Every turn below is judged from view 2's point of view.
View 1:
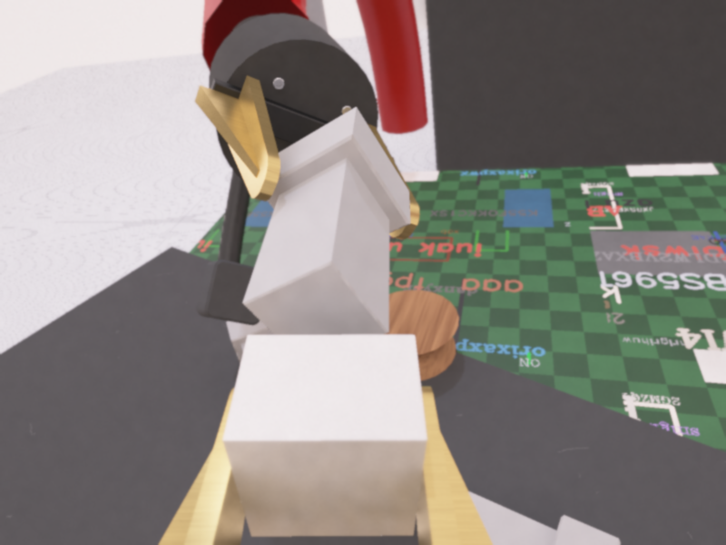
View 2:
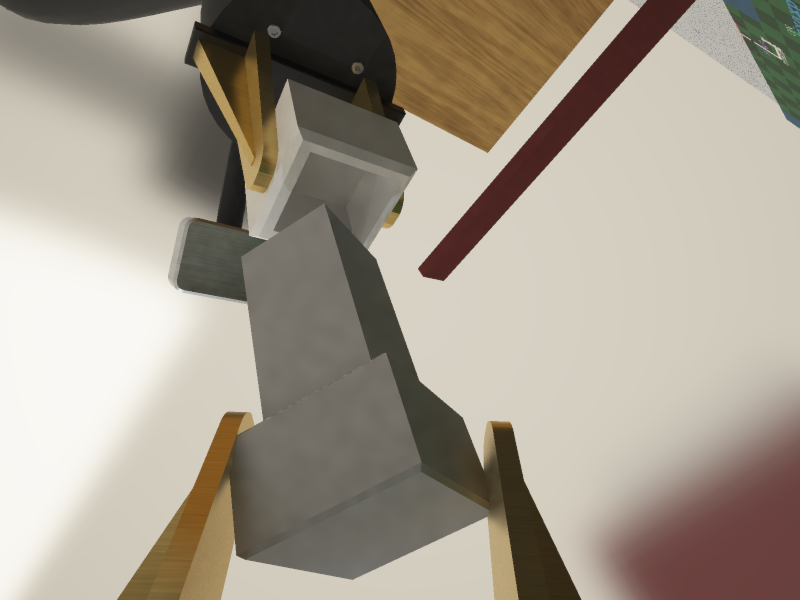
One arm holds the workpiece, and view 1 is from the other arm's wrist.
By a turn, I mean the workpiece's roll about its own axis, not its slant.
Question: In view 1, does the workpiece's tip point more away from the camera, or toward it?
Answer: toward
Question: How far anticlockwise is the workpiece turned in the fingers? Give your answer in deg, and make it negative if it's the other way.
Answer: 30
